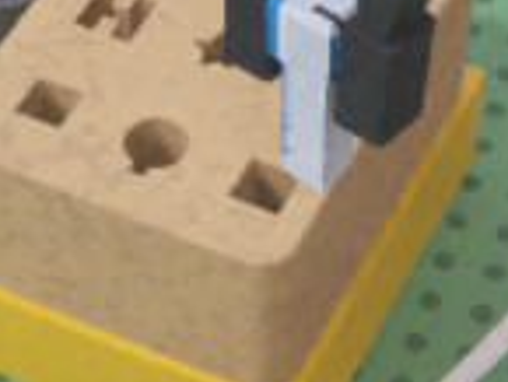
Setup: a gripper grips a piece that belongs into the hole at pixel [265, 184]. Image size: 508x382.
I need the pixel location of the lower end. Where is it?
(318, 166)
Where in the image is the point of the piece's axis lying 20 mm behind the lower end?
(320, 88)
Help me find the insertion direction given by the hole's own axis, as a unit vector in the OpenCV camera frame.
[-0.02, 0.50, 0.87]
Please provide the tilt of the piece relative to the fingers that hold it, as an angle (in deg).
6
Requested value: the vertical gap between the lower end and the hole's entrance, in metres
0.012
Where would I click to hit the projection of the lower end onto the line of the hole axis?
(265, 142)
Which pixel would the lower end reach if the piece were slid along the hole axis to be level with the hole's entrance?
(317, 208)
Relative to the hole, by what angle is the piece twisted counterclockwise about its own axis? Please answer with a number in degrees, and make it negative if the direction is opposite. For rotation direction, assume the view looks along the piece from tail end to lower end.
-13
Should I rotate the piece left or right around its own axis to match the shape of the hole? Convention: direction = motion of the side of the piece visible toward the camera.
Right
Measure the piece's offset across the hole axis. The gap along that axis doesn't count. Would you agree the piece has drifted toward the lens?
Yes
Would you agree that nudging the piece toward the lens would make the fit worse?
Yes
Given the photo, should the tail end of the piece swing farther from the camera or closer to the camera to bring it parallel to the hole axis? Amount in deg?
0 deg
